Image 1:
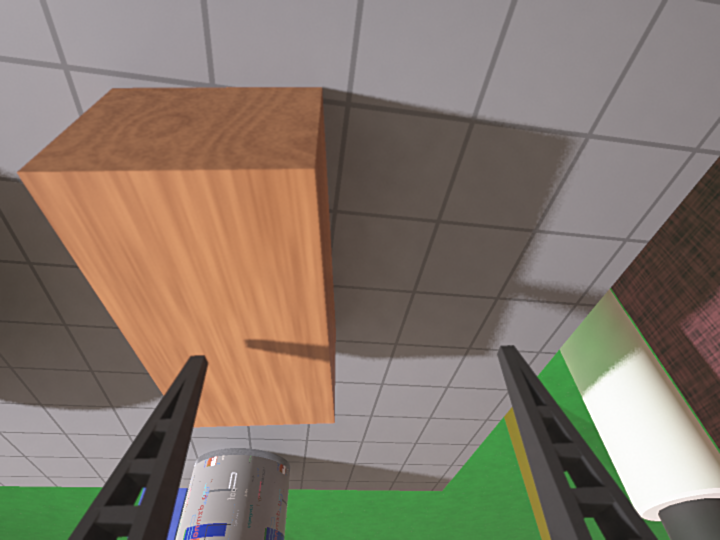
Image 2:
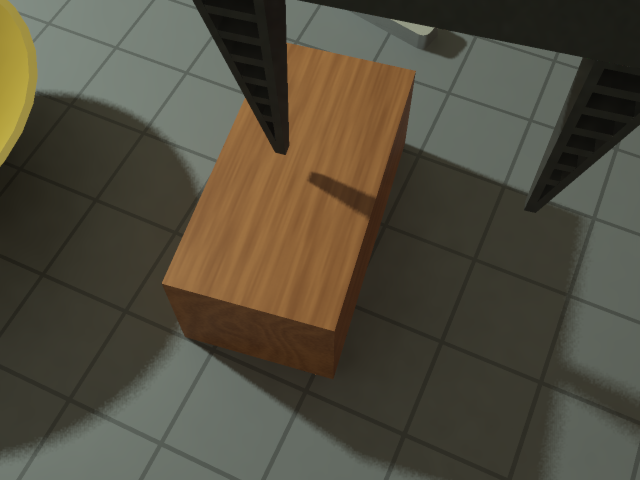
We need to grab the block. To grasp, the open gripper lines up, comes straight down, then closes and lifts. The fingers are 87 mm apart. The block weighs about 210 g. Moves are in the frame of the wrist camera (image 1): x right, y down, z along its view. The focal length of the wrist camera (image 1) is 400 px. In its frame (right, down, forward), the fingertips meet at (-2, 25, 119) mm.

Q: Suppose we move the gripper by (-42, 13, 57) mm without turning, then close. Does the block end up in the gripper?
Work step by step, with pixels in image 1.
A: Open fingertips: (161, 360) and (360, 354)
Their height above the table: 23 mm
Way in: clear.
The fingers overlap it by 26 mm from their tips.
Width at the pads: 61 mm
Once gripped, the pads press on it head-on.
Weight: about 210 g
Center of mass: (242, 284), 48 mm horizontally from the middle of where it's gripped
The pads can hold that.
Answer: Yes.

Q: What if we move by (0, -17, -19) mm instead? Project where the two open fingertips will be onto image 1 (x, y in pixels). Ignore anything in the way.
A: (178, 305) and (524, 295)

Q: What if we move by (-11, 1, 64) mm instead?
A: (235, 329) and (425, 323)

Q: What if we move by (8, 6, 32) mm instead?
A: (259, 356) and (489, 349)

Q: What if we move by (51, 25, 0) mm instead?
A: (379, 443) and (668, 432)

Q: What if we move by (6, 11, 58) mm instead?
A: (270, 355) and (466, 349)

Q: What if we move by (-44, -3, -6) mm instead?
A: (40, 354) and (351, 344)

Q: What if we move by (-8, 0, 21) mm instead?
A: (206, 345) and (454, 337)
